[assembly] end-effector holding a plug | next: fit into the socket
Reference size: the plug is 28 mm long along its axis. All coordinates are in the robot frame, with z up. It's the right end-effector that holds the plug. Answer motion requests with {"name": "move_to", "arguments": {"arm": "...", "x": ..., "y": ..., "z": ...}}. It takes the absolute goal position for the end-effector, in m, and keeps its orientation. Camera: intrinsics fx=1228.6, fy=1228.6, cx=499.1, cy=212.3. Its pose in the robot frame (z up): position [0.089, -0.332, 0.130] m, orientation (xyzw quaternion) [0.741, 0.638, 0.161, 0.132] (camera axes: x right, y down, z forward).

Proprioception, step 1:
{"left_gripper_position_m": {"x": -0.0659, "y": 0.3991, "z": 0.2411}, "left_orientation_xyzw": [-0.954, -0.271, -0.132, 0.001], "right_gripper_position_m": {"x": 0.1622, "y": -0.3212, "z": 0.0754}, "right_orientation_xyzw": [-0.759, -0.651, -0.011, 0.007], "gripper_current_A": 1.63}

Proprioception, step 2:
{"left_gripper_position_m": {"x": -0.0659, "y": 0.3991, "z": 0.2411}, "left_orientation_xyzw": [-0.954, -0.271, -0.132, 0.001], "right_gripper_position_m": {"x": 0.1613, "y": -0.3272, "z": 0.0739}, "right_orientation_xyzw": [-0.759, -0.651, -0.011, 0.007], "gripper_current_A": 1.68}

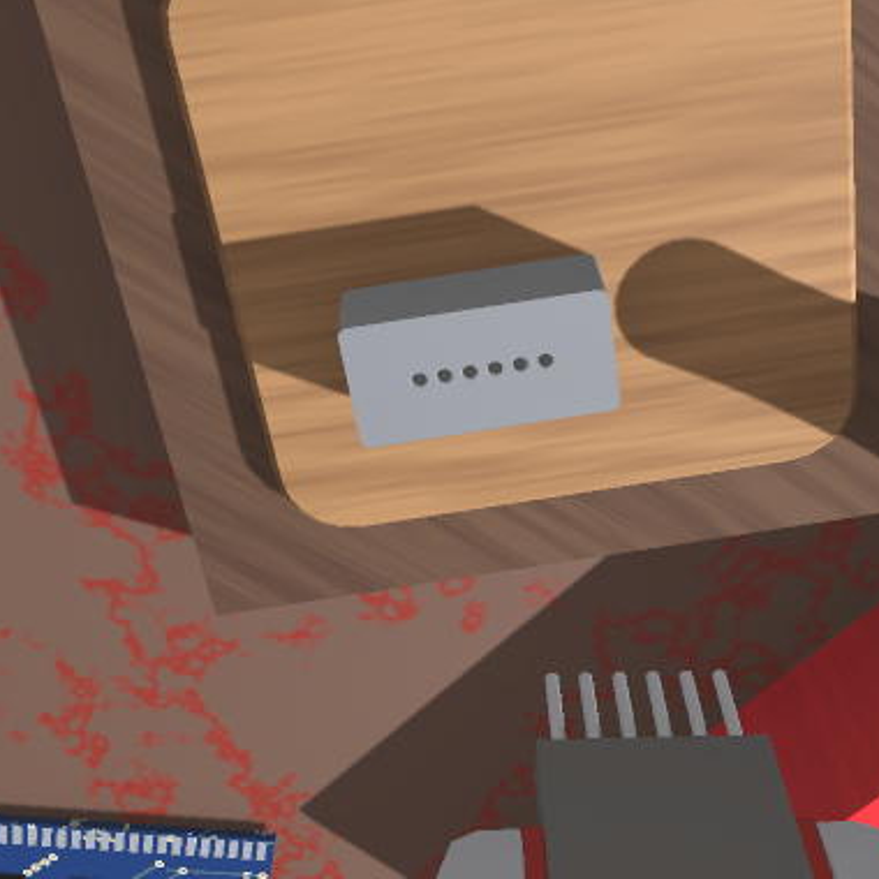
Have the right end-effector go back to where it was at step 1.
{"name": "move_to", "arguments": {"arm": "right", "x": 0.1622, "y": -0.3212, "z": 0.0754}}
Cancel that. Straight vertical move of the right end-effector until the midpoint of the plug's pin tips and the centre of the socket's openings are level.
{"name": "move_to", "arguments": {"arm": "right", "x": 0.1613, "y": -0.3272, "z": 0.0382}}
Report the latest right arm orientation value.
[-0.759, -0.651, -0.011, 0.007]
